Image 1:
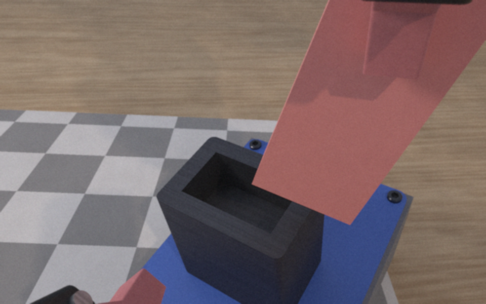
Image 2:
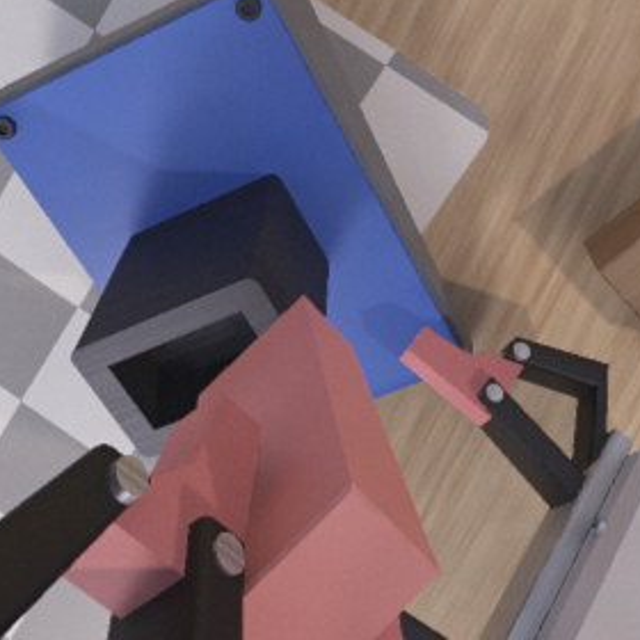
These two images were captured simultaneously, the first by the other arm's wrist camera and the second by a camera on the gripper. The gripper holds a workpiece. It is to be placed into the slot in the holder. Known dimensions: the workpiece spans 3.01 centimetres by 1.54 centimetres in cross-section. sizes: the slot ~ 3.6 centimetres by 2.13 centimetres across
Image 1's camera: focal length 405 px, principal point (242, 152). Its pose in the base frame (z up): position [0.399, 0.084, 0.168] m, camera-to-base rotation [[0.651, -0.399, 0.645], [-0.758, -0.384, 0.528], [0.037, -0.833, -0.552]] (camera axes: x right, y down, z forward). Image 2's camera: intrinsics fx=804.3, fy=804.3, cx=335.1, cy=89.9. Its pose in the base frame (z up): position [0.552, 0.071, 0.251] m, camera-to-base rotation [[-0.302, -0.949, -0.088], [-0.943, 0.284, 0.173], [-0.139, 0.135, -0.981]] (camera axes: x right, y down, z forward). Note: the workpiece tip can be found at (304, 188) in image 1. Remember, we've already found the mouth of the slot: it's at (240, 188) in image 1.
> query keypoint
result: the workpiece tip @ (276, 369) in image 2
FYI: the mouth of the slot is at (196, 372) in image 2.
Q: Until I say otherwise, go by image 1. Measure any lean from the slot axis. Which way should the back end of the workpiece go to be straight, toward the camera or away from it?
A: Toward the camera, by 3°.
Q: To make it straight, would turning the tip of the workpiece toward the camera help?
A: No
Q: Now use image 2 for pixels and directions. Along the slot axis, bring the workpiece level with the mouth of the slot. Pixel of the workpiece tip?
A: (281, 332)
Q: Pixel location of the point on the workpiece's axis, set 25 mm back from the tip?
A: (281, 418)
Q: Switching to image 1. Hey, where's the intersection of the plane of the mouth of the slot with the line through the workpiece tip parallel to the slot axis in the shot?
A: (303, 212)
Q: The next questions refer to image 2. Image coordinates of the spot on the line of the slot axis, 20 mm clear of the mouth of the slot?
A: (178, 438)
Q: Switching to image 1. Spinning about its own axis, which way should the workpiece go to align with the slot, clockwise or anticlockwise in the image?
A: It should go clockwise.
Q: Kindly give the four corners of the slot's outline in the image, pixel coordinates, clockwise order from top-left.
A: (215, 152), (301, 186), (270, 233), (181, 191)
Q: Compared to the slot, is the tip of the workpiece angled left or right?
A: Left.
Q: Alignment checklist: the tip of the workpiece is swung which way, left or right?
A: left
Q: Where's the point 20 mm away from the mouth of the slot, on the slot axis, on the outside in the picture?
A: (233, 148)
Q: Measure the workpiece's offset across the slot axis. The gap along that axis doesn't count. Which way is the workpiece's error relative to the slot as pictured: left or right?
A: Right
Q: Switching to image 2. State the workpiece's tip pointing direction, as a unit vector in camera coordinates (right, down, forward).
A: [-0.11, -0.02, 0.99]
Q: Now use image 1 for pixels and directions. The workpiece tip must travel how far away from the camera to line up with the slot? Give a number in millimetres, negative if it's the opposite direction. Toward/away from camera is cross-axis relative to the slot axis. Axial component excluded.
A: 11.6
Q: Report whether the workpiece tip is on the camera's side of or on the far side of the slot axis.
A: camera's side
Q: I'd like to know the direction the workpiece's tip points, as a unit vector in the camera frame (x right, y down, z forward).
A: [-0.27, 0.71, 0.65]
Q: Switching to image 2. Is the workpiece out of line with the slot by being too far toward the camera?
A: Yes
